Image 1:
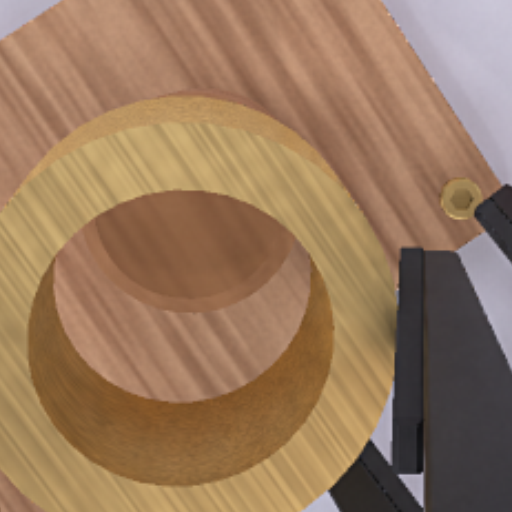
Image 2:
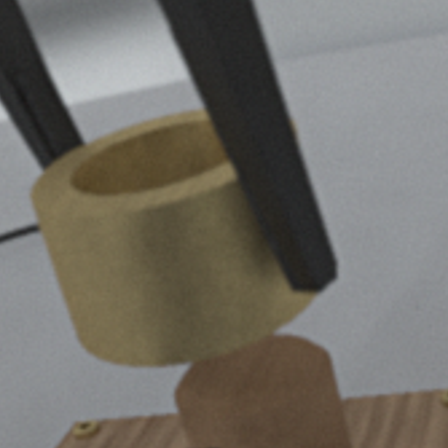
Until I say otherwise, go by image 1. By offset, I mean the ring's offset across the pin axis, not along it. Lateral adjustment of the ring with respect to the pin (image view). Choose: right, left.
Left
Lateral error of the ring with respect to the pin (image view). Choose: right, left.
Right
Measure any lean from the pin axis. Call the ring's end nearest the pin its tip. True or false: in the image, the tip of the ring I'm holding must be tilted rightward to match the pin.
True
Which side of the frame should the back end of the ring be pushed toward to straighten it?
Left
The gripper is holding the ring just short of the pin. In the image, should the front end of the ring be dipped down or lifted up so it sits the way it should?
down
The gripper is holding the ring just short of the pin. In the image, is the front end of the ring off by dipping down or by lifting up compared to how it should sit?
up
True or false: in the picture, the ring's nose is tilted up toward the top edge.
True
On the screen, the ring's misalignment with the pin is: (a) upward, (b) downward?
(b) downward
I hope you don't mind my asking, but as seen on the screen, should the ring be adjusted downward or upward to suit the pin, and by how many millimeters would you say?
Upward, 5.9 mm
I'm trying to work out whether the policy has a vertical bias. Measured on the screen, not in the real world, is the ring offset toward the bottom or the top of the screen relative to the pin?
Bottom
